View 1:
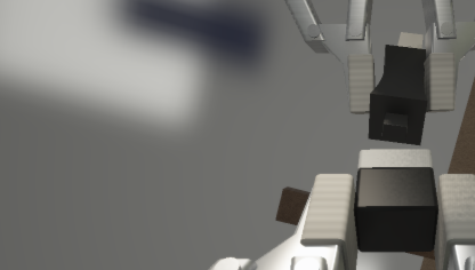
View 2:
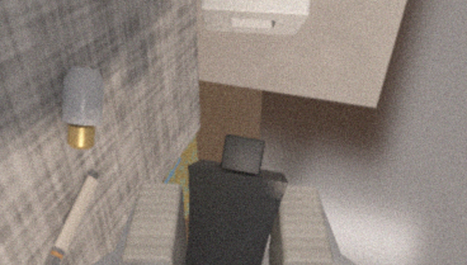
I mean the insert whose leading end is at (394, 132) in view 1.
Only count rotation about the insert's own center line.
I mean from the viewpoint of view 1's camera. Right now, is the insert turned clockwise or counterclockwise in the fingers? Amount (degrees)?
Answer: 5° clockwise

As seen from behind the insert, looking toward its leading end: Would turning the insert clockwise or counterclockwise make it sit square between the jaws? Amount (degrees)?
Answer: 5° clockwise

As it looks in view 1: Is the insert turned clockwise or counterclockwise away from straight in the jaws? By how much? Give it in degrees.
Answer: 5° clockwise

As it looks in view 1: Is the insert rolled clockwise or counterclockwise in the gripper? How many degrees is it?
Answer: 5° clockwise
